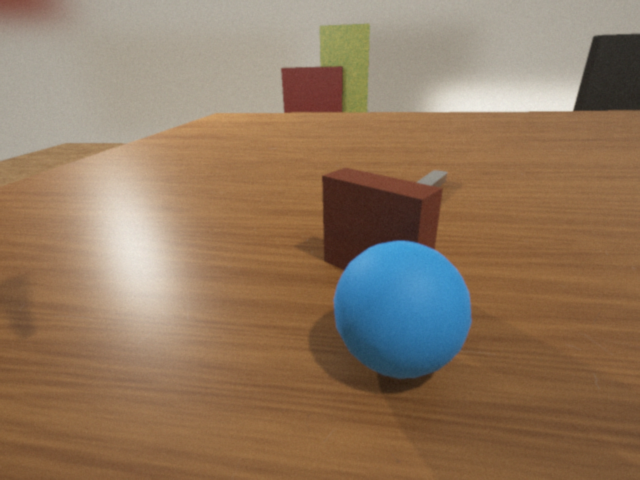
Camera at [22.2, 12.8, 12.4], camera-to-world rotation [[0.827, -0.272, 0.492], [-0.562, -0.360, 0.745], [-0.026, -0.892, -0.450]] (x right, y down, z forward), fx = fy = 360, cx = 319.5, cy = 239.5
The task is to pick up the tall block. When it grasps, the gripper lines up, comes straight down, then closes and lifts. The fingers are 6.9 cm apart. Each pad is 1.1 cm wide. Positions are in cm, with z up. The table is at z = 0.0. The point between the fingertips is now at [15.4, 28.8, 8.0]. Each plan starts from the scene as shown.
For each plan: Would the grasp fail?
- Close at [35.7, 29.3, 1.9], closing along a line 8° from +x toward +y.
No
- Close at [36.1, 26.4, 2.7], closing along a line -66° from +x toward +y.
Yes
